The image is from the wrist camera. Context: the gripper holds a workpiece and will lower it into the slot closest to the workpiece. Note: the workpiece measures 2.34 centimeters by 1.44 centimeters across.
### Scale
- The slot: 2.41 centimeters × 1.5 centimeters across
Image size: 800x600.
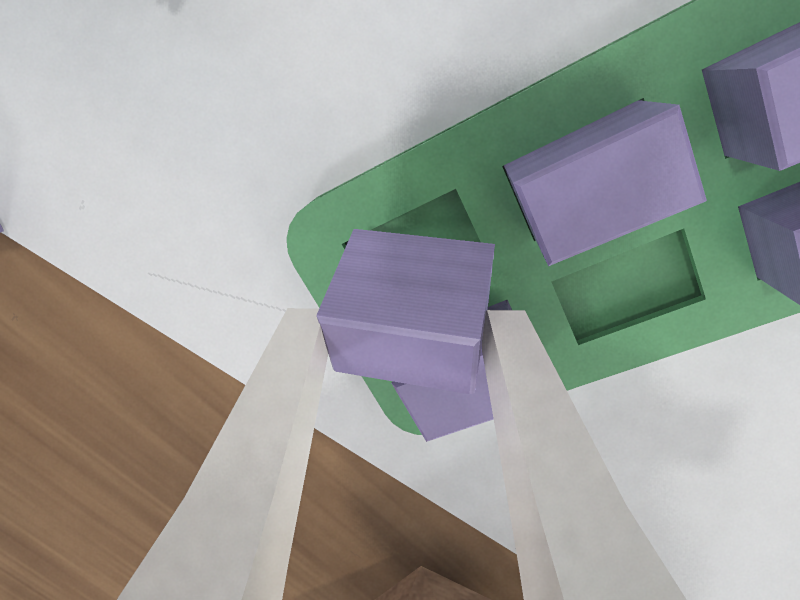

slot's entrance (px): (414, 252)
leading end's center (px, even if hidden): (424, 263)
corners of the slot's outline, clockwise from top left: (341, 244), (455, 188), (489, 260), (378, 308)
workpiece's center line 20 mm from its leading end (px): (398, 358)
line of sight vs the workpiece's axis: 47 degrees
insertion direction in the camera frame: [0.11, -0.41, 0.91]
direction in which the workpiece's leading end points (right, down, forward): [0.23, -0.75, 0.62]
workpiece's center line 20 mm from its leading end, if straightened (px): (415, 313)
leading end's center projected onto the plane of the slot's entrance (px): (427, 249)
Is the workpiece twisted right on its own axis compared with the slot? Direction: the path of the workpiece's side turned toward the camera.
yes
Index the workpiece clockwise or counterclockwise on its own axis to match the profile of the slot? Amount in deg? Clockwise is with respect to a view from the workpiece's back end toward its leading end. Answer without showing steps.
counterclockwise, 28 degrees
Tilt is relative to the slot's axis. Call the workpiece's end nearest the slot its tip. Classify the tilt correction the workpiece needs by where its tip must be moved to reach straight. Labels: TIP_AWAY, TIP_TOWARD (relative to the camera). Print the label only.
TIP_AWAY
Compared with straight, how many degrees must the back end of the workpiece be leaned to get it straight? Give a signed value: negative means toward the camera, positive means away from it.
-26°
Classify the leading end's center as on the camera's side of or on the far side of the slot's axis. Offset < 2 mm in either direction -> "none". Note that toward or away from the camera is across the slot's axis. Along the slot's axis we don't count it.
none
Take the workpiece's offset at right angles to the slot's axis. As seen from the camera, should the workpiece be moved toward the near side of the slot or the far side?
far
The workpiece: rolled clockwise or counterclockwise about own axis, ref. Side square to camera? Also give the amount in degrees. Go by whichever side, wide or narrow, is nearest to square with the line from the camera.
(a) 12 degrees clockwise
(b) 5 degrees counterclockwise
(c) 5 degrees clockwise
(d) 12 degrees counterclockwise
d
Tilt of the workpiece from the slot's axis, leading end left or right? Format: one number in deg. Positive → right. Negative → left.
2
